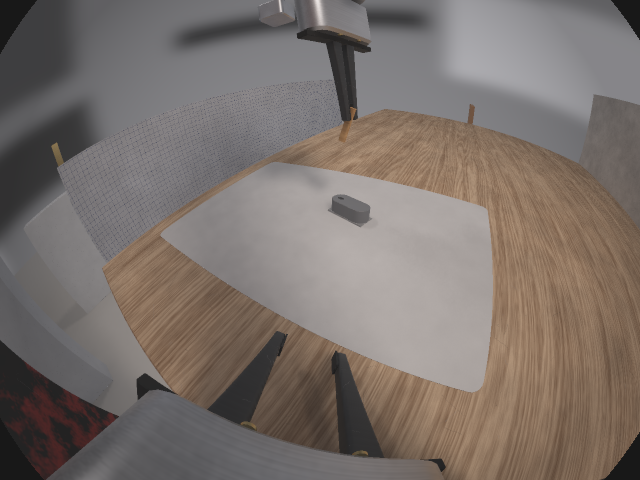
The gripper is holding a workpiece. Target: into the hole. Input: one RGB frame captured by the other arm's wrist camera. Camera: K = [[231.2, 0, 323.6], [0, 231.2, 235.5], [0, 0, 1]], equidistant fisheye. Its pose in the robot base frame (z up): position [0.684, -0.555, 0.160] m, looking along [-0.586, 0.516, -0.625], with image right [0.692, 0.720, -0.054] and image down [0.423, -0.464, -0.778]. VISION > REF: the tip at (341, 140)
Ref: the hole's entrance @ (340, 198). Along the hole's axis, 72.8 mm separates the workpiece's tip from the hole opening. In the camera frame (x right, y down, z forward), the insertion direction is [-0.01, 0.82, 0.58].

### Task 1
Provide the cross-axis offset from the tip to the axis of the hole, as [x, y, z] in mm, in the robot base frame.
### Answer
[0.0, 3.0, -0.3]
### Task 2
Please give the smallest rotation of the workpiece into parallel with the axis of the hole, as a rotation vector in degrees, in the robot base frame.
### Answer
[5, -16, 1]
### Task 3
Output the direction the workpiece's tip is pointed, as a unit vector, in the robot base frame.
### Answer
[-0.27, -0.17, -0.95]
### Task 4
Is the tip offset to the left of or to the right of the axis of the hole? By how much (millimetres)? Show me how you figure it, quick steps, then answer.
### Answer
Tip at (341, 140), hole at (340, 198)
Gap along the axis ≈ 72.8 mm
Pushed straight in, it lands at (339, 198)
Its miss has a component of 1.6 px to the left
Scale that way ≈ 0.81 px/mm
Offset = 1.6 / 0.81 = 2.0 mm
=> left, 2.0 mm
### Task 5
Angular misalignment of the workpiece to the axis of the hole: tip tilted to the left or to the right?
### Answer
left
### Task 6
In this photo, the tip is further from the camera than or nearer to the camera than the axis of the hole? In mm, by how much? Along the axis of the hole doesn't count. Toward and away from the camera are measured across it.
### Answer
Hard to tell from this view: somewhere between 8.0 mm nearer and 4.0 mm further. A closer look or another angle would help.
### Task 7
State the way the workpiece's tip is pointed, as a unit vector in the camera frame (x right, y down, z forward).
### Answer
[-0.26, 0.70, 0.66]
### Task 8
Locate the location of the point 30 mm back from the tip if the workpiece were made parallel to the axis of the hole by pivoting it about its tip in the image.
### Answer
(342, 114)
